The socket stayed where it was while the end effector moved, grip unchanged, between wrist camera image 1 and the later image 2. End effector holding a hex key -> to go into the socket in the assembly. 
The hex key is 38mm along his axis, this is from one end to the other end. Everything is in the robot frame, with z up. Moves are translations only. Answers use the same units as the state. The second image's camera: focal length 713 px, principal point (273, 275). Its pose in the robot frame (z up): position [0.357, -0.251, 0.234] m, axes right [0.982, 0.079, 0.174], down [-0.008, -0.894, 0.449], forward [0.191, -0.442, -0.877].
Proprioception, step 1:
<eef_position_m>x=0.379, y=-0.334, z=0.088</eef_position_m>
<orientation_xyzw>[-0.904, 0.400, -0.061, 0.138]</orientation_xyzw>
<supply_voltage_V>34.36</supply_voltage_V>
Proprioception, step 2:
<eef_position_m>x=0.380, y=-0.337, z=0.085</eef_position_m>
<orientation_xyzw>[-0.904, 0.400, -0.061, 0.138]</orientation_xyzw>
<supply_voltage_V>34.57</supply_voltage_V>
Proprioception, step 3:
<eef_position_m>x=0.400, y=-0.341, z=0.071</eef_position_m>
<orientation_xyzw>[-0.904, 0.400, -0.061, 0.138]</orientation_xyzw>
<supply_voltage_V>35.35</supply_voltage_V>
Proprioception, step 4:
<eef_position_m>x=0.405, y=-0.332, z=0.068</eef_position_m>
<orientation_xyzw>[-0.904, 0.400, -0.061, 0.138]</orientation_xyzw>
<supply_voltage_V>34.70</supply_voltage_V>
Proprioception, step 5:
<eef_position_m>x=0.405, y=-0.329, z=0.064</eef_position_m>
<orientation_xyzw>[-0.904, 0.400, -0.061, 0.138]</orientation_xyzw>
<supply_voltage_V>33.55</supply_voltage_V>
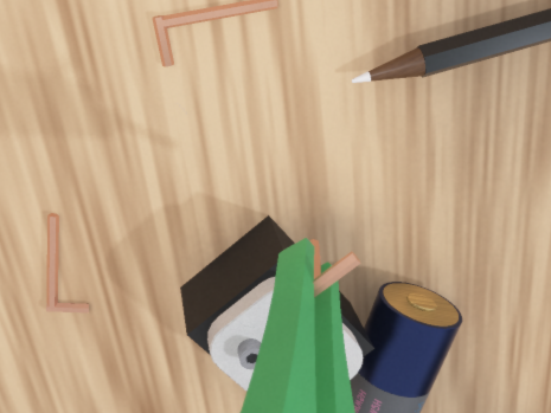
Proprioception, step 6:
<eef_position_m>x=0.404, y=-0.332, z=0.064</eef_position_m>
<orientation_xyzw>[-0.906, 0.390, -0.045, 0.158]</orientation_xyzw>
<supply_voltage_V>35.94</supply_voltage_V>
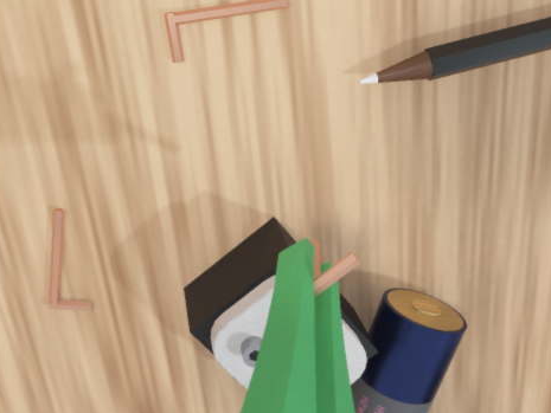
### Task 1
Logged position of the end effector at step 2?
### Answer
x=0.380, y=-0.337, z=0.085
